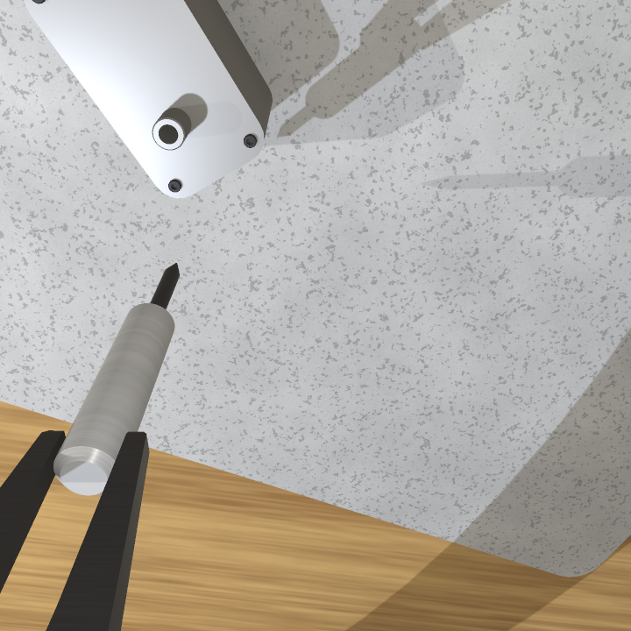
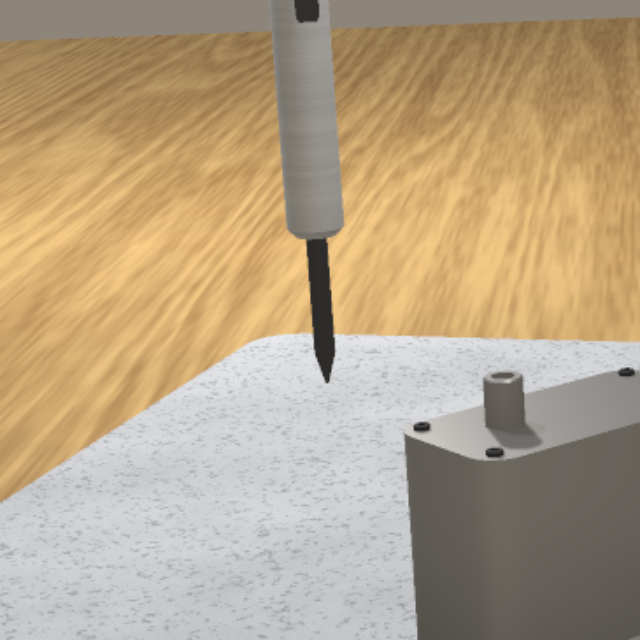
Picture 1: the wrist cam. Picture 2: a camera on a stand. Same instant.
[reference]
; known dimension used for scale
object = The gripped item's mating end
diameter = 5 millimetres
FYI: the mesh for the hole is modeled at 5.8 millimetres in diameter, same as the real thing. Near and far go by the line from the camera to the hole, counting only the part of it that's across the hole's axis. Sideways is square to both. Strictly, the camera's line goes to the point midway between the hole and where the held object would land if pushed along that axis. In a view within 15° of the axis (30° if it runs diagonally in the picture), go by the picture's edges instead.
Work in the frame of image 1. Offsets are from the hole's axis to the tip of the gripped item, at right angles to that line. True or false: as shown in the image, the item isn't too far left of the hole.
True

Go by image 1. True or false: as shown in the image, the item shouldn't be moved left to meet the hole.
False

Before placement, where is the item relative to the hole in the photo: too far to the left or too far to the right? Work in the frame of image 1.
It's too far to the right.

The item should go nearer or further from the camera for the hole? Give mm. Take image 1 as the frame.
Nearer, 37 mm.

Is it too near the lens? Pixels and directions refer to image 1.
No
